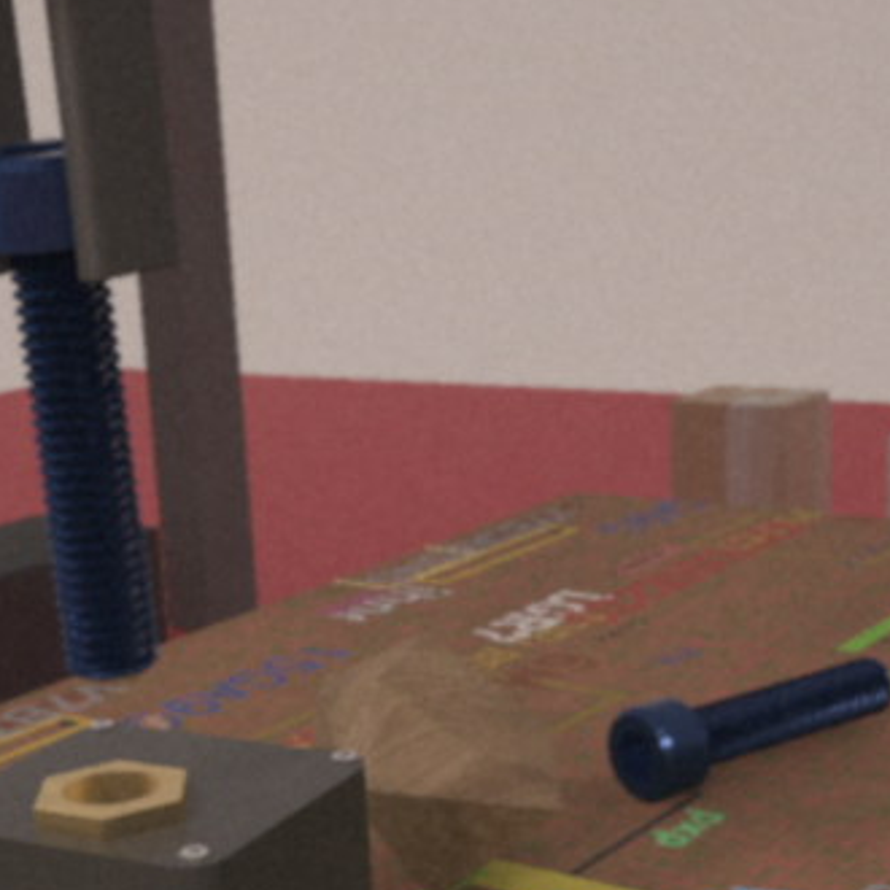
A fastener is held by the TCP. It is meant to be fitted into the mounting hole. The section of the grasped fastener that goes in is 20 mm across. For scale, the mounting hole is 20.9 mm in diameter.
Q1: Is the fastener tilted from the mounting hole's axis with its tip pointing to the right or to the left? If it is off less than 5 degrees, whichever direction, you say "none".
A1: none

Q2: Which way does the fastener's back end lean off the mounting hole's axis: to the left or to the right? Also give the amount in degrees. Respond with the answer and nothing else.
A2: left, 2 degrees

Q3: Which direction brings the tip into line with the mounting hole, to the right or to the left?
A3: left

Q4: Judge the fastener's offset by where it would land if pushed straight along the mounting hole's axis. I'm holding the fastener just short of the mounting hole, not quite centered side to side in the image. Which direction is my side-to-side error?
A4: Rightward.

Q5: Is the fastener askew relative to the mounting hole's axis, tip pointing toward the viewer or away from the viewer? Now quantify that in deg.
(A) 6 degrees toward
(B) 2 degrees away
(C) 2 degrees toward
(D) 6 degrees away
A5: D

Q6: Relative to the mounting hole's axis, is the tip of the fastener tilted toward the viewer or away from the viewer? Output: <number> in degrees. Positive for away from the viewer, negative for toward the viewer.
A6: +6

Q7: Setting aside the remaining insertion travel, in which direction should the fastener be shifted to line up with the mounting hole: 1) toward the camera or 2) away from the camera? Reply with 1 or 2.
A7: 1

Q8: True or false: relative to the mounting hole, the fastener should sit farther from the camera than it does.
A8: False
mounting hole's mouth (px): (111, 787)
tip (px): (113, 663)
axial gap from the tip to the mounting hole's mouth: 26.2 mm
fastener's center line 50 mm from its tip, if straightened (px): (90, 426)
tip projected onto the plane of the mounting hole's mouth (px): (124, 781)
